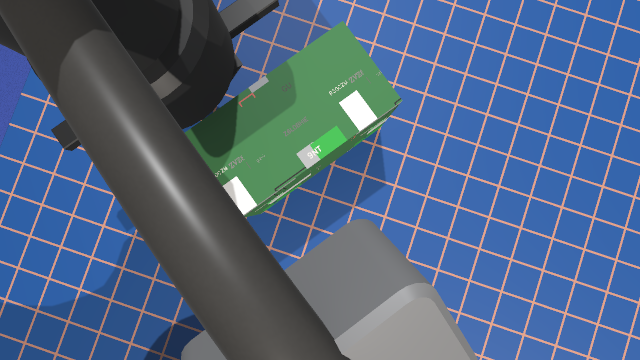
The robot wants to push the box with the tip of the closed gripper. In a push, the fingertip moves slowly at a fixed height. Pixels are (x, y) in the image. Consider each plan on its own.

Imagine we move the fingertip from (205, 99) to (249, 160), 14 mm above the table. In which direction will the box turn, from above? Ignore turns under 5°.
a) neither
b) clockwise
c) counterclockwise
c

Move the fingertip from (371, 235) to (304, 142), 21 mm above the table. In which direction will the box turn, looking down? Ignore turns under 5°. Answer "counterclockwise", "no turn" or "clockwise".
no turn

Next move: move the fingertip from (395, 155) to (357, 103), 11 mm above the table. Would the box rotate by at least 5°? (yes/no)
yes
